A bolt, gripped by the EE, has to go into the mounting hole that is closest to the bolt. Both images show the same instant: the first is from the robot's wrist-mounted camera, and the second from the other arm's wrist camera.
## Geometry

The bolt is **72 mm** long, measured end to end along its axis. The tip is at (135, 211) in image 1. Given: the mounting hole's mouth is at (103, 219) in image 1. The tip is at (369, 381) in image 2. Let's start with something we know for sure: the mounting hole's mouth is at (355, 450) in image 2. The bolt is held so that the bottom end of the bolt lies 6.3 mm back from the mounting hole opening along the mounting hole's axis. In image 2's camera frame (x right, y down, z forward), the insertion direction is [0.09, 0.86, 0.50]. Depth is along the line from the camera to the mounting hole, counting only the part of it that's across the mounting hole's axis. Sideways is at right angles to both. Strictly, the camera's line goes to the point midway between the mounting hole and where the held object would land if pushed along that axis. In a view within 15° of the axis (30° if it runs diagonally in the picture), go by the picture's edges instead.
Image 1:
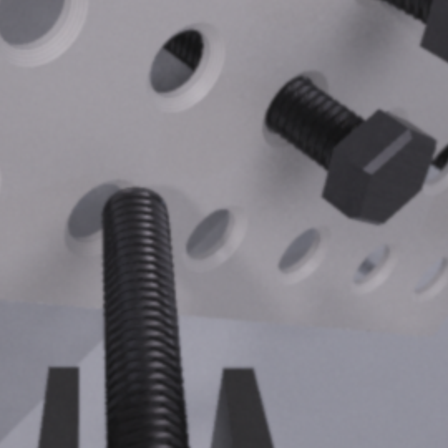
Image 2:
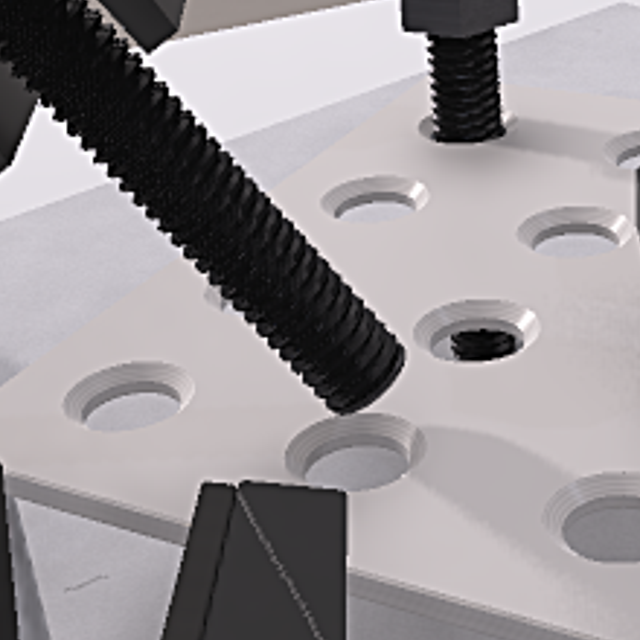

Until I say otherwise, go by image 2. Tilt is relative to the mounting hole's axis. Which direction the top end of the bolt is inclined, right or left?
It is inclined to the left.

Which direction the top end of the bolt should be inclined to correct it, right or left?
It should be inclined to the right.

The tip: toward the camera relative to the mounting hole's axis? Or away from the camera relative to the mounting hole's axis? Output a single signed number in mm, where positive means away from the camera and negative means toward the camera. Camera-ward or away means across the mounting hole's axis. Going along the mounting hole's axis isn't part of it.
5.0

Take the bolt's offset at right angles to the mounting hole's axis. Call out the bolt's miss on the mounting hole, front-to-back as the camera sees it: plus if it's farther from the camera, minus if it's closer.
+5.0 mm

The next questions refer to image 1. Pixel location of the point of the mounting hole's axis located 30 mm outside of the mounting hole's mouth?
(202, 318)

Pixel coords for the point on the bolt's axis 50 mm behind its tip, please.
(147, 437)

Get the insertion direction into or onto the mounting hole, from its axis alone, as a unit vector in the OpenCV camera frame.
[-0.55, -0.59, 0.60]

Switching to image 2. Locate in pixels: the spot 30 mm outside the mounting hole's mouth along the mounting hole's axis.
(327, 221)

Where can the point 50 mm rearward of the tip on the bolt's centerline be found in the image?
(78, 66)

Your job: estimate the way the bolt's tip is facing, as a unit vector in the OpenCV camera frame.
[0.61, 0.68, 0.41]

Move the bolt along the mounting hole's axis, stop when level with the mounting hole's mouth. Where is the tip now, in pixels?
(374, 425)

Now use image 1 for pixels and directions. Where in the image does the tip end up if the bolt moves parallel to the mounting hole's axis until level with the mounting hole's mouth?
(115, 192)
